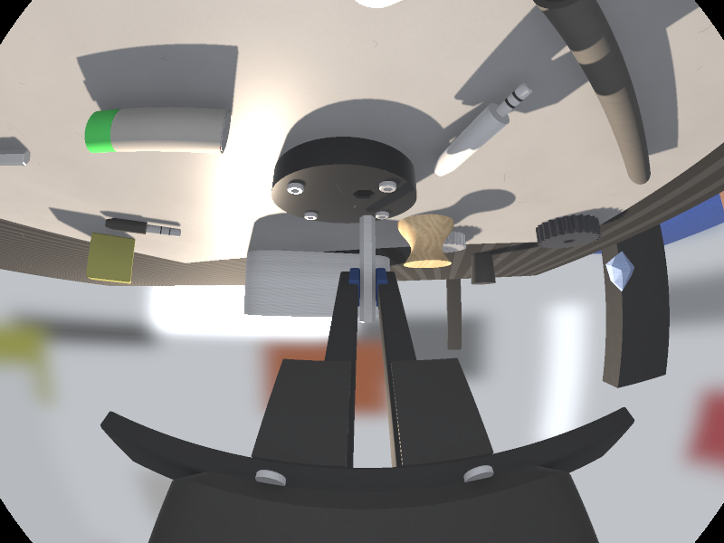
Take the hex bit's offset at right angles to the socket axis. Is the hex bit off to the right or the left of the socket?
It's off to the right.
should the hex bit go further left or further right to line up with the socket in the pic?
further left
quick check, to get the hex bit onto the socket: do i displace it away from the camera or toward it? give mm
toward the camera, 21.8 mm
